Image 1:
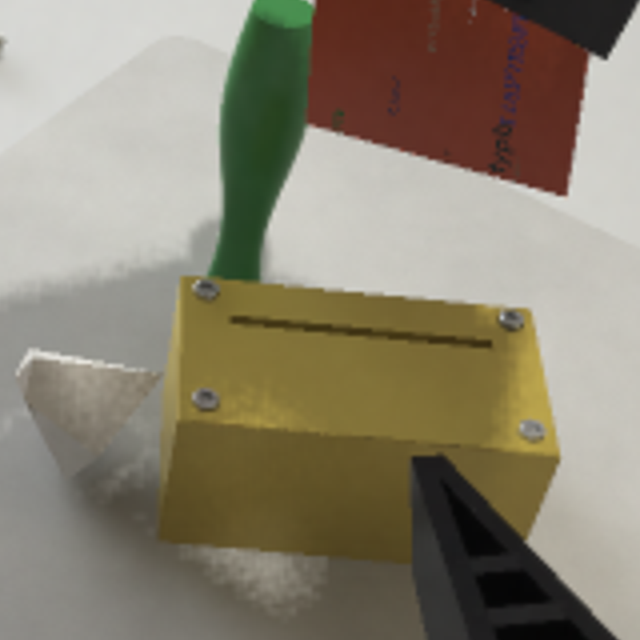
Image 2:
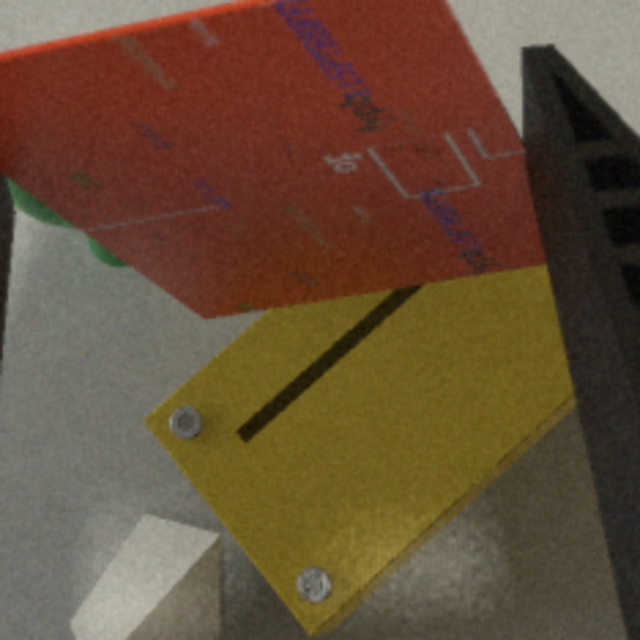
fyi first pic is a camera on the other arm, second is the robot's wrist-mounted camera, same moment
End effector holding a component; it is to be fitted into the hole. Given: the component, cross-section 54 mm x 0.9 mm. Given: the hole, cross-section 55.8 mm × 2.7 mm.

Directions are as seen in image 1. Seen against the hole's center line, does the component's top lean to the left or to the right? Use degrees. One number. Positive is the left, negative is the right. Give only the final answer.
+8.5

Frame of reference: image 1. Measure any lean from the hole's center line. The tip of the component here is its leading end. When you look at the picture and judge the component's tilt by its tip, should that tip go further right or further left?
The tip should go further left.

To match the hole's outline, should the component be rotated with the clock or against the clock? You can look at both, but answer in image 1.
against

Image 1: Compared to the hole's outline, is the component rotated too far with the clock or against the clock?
with

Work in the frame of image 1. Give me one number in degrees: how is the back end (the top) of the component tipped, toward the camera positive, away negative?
-11.1°

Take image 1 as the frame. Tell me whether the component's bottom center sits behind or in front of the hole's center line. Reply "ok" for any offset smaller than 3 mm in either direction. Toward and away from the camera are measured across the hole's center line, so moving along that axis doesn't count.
in front

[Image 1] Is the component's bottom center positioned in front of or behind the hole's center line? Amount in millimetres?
5.1 mm in front
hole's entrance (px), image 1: (362, 332)
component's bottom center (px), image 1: (431, 159)
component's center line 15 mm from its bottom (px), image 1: (439, 82)
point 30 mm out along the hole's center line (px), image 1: (392, 221)
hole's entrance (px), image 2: (366, 325)
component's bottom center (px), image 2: (388, 287)
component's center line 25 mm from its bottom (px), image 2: (335, 231)
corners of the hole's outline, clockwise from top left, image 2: (235, 431), (484, 210), (494, 222), (245, 444)
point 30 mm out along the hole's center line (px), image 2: (355, 293)
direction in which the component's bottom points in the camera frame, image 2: [0.32, 0.44, 0.84]
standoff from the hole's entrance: 50.2 mm
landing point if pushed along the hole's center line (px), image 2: (402, 341)
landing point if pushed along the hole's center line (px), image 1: (377, 352)
